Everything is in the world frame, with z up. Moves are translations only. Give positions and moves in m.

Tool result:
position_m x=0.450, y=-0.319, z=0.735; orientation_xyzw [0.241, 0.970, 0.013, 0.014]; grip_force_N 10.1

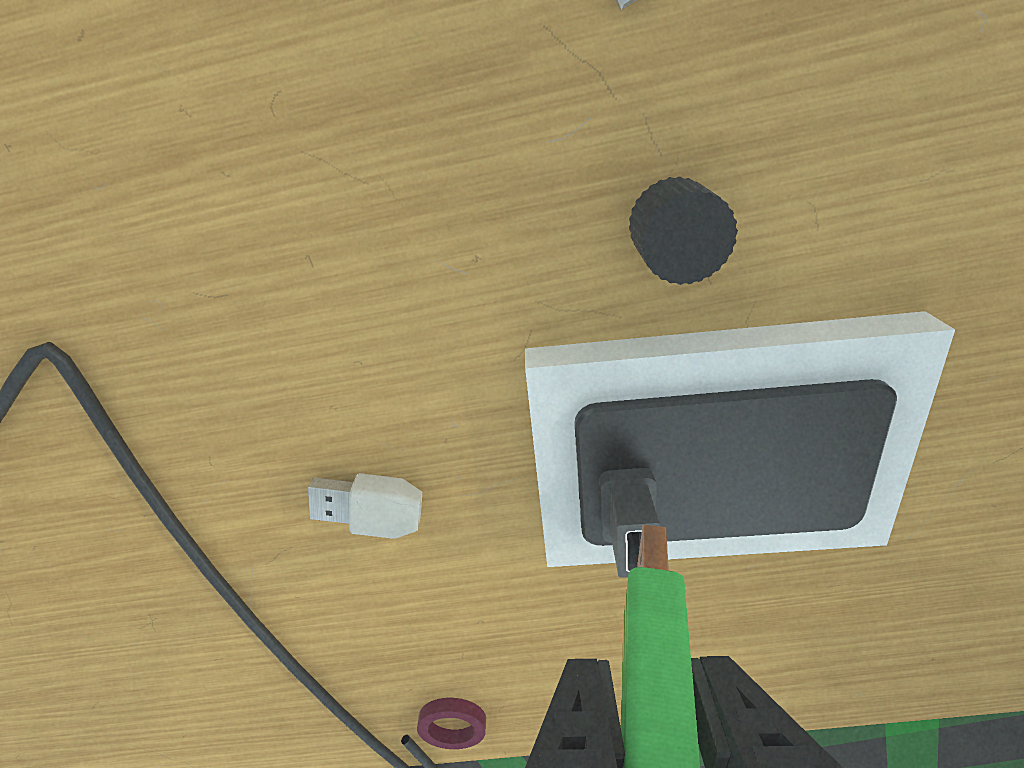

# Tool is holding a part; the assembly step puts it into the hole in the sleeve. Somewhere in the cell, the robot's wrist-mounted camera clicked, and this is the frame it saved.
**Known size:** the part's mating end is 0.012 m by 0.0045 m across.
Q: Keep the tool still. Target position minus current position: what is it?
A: x=0.000, y=0.000, z=0.000
